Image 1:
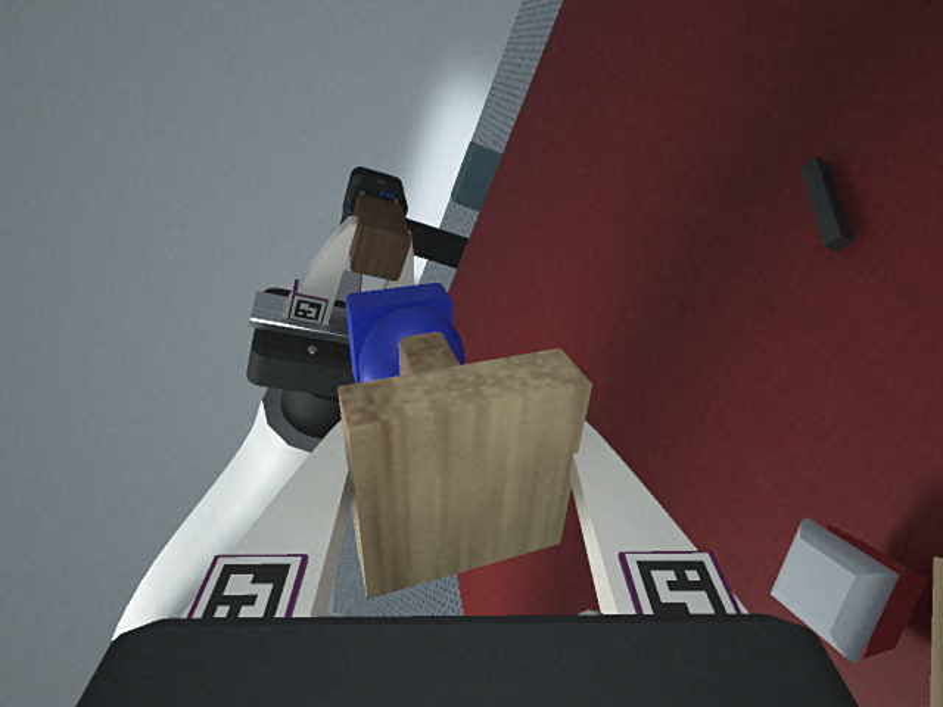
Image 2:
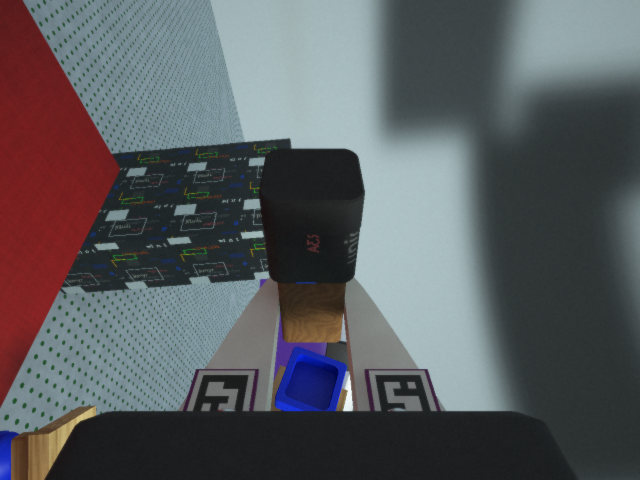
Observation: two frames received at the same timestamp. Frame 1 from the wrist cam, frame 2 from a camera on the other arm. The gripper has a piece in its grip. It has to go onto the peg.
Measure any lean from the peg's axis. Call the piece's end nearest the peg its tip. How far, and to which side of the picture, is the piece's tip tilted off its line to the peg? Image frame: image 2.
7° to the right

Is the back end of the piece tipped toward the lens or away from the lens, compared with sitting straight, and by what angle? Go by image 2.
Away from the lens, 6°

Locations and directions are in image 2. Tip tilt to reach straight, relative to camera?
6° away from the camera.

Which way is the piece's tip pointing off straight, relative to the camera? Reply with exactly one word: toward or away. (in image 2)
toward

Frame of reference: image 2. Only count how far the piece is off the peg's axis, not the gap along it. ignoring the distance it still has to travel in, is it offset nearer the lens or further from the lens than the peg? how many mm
further from the lens, 5.9 mm
